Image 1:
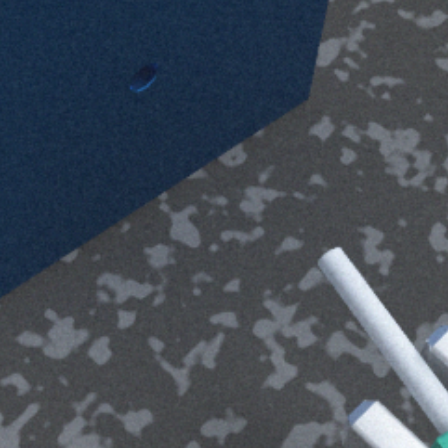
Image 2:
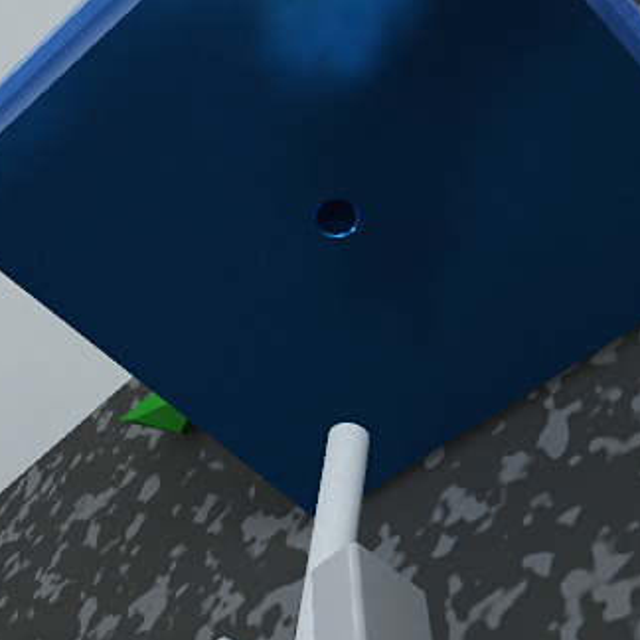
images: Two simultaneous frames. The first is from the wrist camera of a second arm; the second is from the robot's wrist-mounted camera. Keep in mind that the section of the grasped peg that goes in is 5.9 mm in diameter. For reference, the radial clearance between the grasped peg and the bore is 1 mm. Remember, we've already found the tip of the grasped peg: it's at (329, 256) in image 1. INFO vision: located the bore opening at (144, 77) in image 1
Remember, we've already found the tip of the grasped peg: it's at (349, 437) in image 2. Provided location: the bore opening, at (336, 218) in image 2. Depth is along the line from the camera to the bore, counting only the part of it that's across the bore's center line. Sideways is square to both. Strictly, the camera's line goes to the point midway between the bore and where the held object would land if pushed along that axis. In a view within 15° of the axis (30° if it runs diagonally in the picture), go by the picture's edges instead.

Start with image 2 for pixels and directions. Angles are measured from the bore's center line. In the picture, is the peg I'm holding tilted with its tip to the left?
No
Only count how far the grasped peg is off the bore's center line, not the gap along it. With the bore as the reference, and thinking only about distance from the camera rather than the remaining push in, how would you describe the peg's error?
Closer to the camera than the target
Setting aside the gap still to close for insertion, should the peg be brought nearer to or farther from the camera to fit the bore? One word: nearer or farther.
farther
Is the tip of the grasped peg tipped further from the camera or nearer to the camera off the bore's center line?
nearer
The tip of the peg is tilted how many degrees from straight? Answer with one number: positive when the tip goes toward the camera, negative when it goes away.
+5.2°
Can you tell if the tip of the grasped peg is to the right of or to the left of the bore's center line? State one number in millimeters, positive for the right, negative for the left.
3
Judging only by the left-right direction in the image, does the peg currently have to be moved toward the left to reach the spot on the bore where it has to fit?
Yes
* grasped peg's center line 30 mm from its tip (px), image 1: (415, 374)
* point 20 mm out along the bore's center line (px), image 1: (197, 134)
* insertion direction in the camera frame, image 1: [-0.59, -0.69, 0.41]
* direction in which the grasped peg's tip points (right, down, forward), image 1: [-0.49, -0.75, 0.44]
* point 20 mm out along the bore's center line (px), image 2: (332, 281)
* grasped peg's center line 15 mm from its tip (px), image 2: (336, 521)
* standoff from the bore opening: 60 mm
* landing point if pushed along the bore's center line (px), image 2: (355, 211)
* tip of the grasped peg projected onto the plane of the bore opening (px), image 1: (157, 73)
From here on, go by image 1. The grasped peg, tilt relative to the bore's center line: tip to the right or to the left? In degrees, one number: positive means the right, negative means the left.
6.7
